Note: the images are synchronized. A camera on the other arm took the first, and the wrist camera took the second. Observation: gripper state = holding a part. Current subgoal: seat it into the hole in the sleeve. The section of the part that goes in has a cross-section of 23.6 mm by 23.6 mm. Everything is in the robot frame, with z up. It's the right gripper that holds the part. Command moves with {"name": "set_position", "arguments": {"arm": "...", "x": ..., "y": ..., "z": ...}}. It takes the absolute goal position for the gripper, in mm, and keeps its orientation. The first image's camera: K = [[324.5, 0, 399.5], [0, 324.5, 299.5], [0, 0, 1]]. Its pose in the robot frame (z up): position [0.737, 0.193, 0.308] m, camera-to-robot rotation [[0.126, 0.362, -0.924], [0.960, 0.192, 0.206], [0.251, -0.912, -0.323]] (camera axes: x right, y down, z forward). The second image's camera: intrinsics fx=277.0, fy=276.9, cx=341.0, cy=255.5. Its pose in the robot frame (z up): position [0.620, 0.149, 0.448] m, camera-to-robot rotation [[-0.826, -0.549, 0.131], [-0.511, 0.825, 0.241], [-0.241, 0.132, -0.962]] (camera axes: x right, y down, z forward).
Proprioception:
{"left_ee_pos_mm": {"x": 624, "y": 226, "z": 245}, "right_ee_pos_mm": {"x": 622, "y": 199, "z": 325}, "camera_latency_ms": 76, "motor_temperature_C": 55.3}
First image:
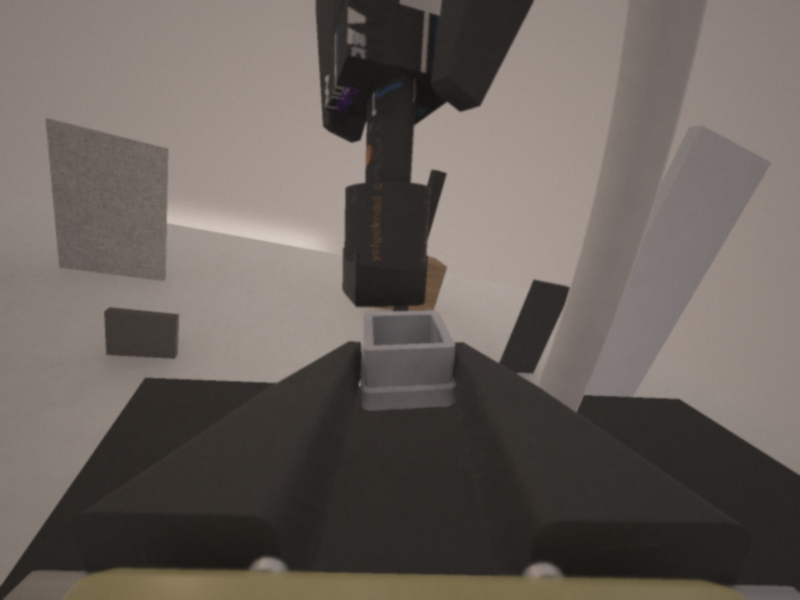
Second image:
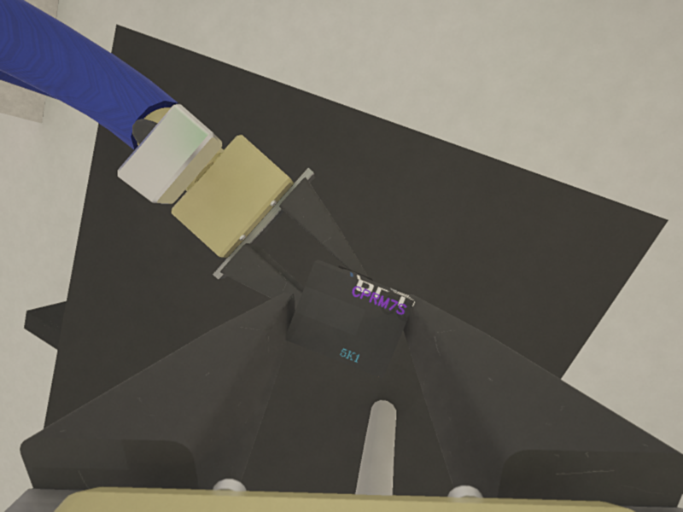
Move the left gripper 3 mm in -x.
{"name": "set_position", "arguments": {"arm": "left", "x": 621, "y": 226, "z": 245}}
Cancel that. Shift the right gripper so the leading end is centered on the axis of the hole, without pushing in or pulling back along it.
{"name": "set_position", "arguments": {"arm": "right", "x": 621, "y": 208, "z": 327}}
